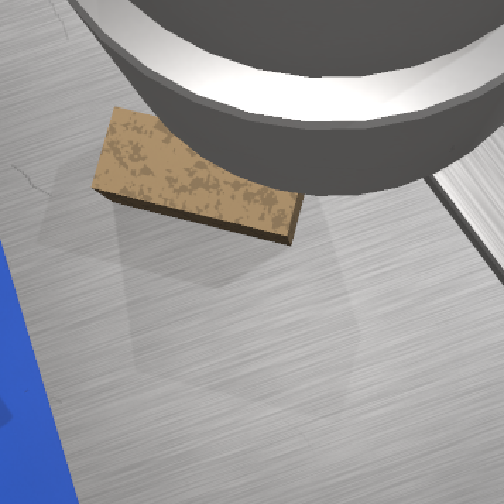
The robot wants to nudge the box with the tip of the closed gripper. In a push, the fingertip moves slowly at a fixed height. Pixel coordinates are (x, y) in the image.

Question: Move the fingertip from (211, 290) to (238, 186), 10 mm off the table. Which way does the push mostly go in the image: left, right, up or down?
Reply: up

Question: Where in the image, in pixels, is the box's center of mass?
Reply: (206, 178)

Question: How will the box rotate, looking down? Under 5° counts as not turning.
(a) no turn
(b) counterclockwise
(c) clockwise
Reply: b
